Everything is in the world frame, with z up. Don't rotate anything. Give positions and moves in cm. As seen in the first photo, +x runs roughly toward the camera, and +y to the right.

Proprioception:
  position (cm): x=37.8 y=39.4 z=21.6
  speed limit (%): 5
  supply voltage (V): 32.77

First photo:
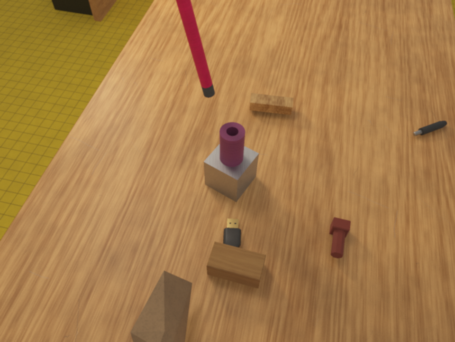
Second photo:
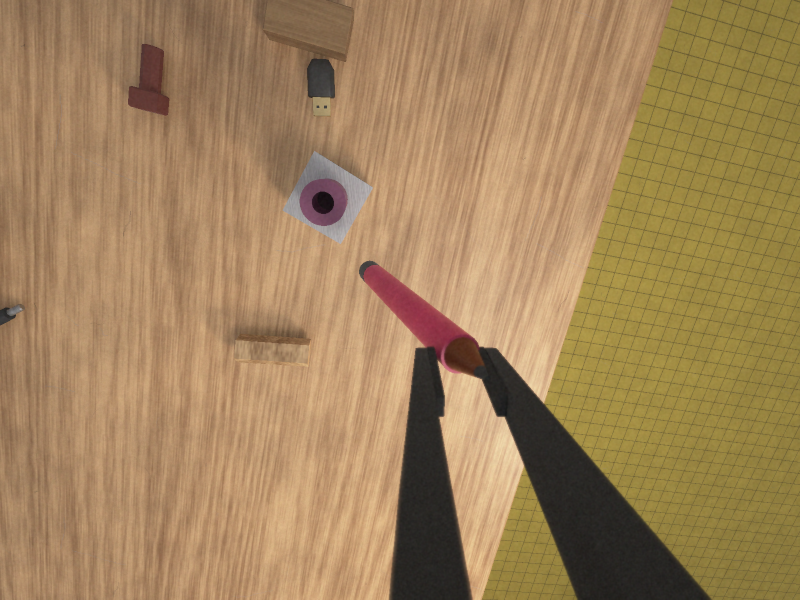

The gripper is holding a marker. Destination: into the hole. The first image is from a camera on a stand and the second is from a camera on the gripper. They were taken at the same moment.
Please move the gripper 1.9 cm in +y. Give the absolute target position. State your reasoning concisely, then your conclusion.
Now at x=37.8 y=39.4 z=21.6
Move by x=0.0 y=1.9 z=0.0
x: 37.8 + 0.0 = 37.8
y: 39.4 + 1.9 = 41.3
z: 21.6 + 0.0 = 21.6
So: x=37.8 y=41.3 z=21.6
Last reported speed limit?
5%
